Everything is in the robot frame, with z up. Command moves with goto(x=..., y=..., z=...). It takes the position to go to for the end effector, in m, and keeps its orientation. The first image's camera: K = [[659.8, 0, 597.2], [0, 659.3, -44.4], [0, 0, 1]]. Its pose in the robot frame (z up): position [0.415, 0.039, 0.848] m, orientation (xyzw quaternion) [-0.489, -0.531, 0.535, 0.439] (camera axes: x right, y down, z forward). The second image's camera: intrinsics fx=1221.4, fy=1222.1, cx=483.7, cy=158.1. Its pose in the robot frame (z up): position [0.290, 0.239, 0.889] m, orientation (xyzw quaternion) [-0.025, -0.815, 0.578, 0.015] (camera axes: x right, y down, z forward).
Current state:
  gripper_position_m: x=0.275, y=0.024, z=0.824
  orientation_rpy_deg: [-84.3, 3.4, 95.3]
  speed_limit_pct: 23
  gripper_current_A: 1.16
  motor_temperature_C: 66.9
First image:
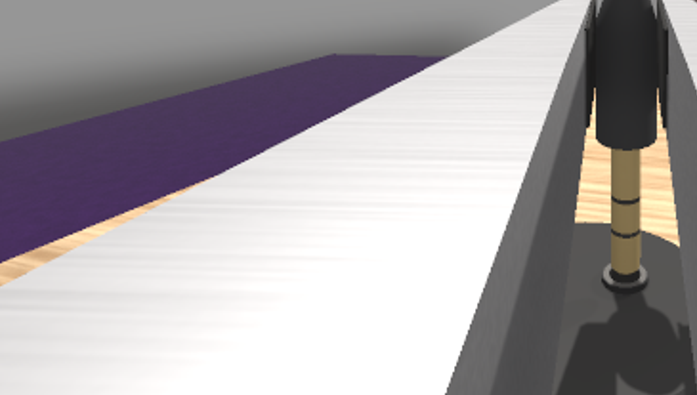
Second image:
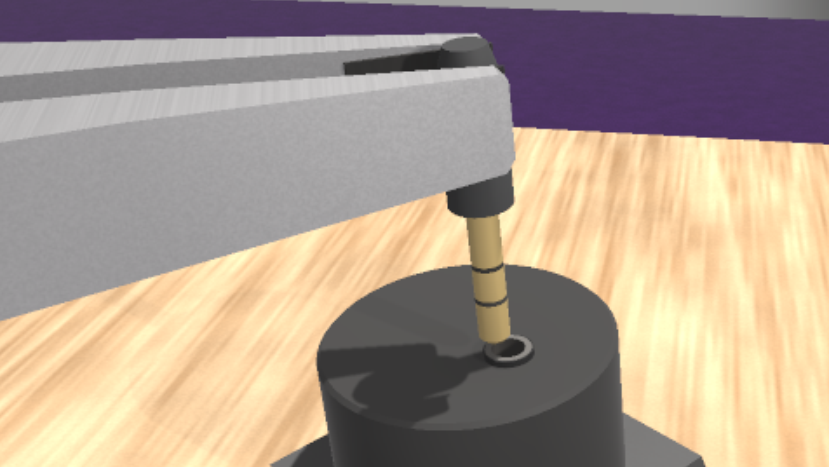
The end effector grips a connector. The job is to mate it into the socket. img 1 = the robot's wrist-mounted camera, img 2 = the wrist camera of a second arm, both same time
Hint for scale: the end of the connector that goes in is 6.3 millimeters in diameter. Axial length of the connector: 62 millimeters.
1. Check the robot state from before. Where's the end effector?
x=0.275, y=0.024, z=0.824
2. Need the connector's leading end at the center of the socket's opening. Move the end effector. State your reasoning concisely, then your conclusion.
Now at x=0.275, y=0.024, z=0.824
Move by x=-0.003, y=-0.001, z=-0.003
x: 0.275 - 0.003 = 0.272
y: 0.024 - 0.001 = 0.023
z: 0.824 - 0.003 = 0.821
So: goto(x=0.272, y=0.023, z=0.821)
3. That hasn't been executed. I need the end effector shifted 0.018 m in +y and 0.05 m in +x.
goto(x=0.325, y=0.042, z=0.824)
